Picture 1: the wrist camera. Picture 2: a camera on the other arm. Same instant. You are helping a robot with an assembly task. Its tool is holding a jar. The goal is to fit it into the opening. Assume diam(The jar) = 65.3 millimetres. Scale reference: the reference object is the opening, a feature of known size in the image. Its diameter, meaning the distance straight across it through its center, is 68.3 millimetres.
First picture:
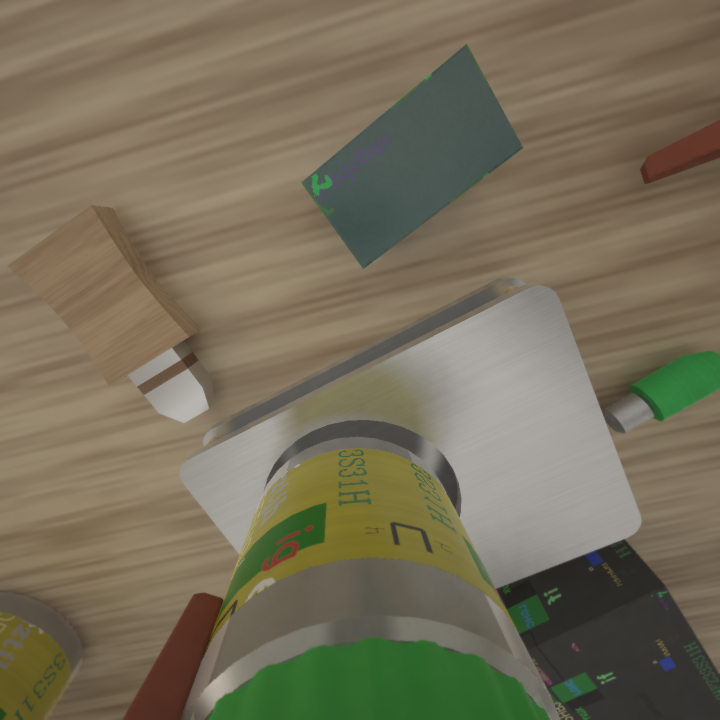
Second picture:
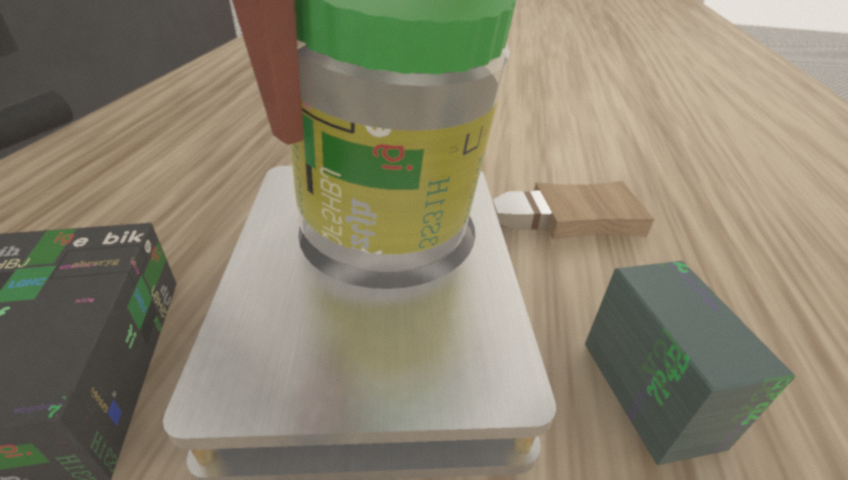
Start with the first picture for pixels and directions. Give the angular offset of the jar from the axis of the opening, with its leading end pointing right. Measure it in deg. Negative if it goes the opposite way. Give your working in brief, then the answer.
Leading end at (354, 525)
50 mm back along its center line: (363, 673)
If it were straight, that would be at (351, 694)
The difference has a component of 12.2 px right
At about 4.73 px/mm, that's 12.2 / 4.73 = 2.6 mm
Its back end leans asin(2.6 / 50) = 3° that way, so its leading end points left
Answer: -3
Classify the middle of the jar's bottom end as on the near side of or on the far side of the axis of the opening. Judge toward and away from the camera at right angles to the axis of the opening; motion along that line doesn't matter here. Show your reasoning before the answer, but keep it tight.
The first picture: leading end at (354, 525), opening at (362, 509)
The second picture: leading end at (383, 213), opening at (388, 227)
Let g be the gap along the axis, d the offset away from the first picture's camera, and s the offset to the right in the first picture
s ≈ -2.7 mm
In the first picture it looks 5.0 mm out along the axis: 0.63 g + 0.77 d + 0.01 s = 5.0
In the second picture it looks -1.6 mm across the axis (right is positive): -0.87 d - 0.49 s = -1.6
Solving: g = 3.9 mm, d = 3.4 mm
Answer: far side
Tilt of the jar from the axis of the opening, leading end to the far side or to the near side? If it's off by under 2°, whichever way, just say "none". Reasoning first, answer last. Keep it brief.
If it were straight, the jar would be seen about 41° from end-on
It's seen about 35° from end-on
Its back end leans 41 - 35 = 6° to the near side, so its leading end points to the far side
Answer: far side
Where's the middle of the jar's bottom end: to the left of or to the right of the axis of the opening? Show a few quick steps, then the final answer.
Leading end at (354, 525), opening at (362, 509)
Gap along the axis ≈ 4.0 mm
Pushed straight in, it lands at (354, 517)
Its miss has a component of 7.7 px left
Scale that way ≈ 2.89 px/mm
Offset = 7.7 / 2.89 = 2.7 mm
Answer: left
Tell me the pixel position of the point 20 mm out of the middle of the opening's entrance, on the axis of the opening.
(362, 555)
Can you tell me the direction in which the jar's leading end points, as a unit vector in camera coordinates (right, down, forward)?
[-0.05, -0.20, 0.98]
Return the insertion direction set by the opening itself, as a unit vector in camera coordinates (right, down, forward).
[0.00, -0.31, 0.95]
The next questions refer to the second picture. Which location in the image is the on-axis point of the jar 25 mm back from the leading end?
(387, 159)
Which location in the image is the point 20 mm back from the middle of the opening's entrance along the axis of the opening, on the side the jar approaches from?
(387, 183)
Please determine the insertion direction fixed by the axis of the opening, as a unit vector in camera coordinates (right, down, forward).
[-0.04, 0.78, 0.62]
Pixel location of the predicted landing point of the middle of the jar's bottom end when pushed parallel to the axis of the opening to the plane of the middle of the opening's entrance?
(384, 221)
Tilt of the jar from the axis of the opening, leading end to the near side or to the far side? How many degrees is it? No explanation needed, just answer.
far side, 6°
